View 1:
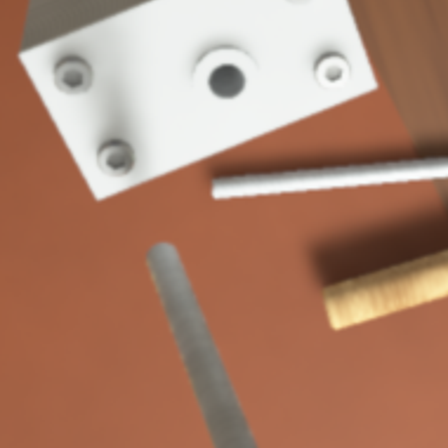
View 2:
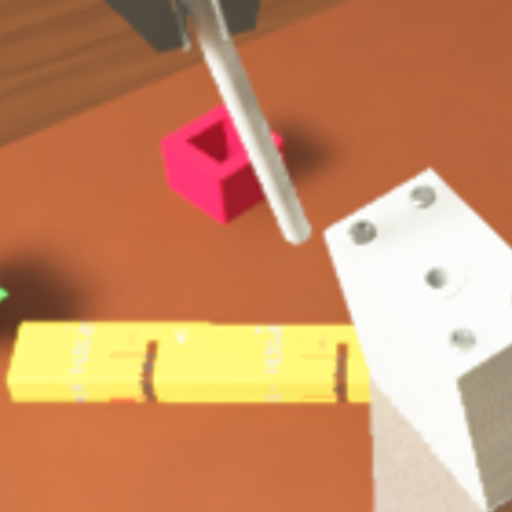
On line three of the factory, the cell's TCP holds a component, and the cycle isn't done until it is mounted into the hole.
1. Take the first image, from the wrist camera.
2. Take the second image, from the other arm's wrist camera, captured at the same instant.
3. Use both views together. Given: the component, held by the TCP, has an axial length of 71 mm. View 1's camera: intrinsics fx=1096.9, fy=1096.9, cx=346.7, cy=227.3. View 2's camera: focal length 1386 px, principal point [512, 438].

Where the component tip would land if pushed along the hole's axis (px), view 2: [310, 266]
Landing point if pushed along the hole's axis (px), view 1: [158, 224]

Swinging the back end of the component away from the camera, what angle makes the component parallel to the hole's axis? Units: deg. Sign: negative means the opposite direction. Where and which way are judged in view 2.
9

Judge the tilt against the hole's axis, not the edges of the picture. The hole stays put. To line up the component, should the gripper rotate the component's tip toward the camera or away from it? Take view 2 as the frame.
Rotate the tip 9° toward the camera.
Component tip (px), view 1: [161, 256]
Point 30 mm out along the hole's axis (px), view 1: [250, 171]
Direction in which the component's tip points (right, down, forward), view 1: [-0.33, -0.49, 0.81]
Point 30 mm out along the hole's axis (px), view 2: [411, 164]
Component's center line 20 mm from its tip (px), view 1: [191, 334]
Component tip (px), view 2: [297, 232]
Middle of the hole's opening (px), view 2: [438, 277]

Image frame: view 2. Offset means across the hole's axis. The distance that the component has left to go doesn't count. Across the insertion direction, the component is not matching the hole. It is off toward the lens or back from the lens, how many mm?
Back from the lens, 11.4 mm.

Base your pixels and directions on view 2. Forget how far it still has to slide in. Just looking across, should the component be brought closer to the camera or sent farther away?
closer
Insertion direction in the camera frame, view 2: [0.11, 0.54, 0.83]
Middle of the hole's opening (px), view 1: [227, 81]
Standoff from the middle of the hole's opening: 0.99 cm
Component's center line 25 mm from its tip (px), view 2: [263, 151]
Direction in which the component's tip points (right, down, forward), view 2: [0.09, 0.41, 0.91]

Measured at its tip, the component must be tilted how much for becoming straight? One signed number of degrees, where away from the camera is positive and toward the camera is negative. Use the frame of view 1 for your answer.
+3°

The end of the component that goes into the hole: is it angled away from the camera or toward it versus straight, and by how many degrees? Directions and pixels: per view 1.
Toward the camera, 3°
